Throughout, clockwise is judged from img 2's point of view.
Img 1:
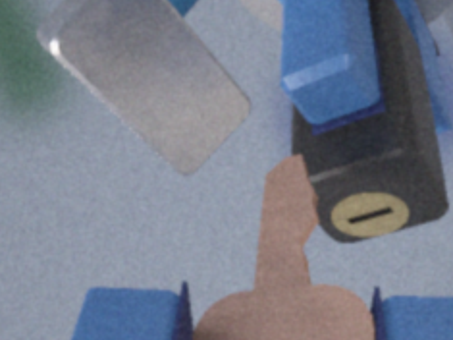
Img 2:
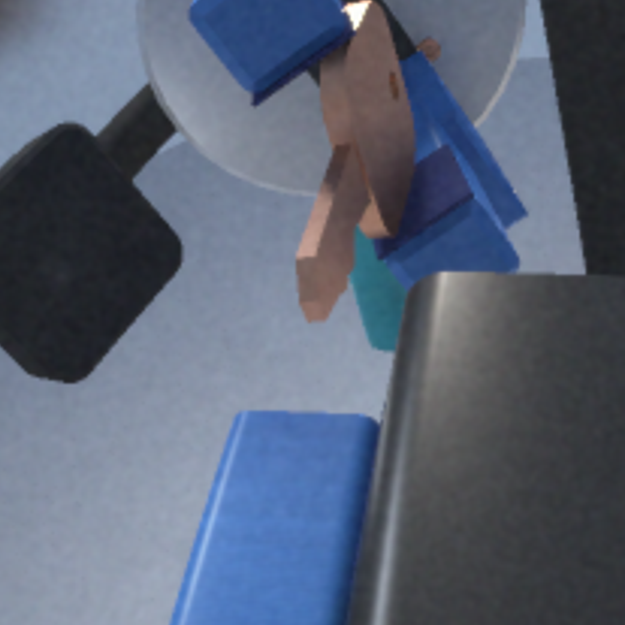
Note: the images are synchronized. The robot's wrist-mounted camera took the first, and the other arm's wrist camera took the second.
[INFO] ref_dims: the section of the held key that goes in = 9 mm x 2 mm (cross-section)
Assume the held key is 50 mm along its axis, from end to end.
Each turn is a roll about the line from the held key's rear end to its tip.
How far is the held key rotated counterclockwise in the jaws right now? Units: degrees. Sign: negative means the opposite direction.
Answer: -21
